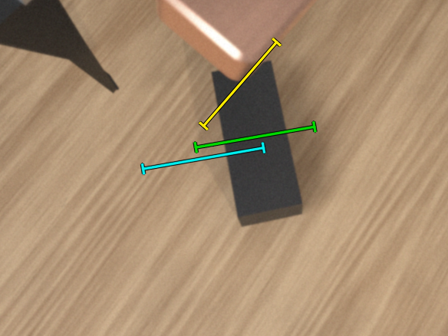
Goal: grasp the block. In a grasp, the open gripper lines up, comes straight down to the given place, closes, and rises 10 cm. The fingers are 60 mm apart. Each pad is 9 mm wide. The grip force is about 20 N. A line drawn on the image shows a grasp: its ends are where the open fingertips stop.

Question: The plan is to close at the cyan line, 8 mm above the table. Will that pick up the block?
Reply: No.
